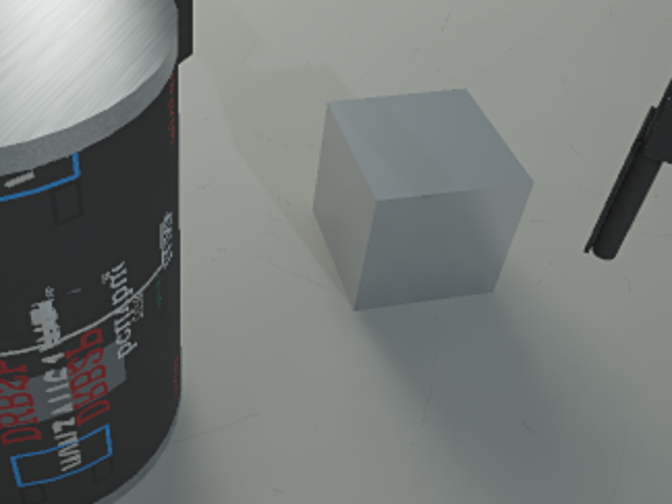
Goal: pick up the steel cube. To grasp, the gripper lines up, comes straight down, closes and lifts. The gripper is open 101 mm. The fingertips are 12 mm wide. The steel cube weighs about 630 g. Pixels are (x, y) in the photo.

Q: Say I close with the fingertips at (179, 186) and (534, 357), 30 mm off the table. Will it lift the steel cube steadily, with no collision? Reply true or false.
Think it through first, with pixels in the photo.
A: Way in: clear.
Between the pads: nothing. They close 7 mm to the side of it.
Answer: false
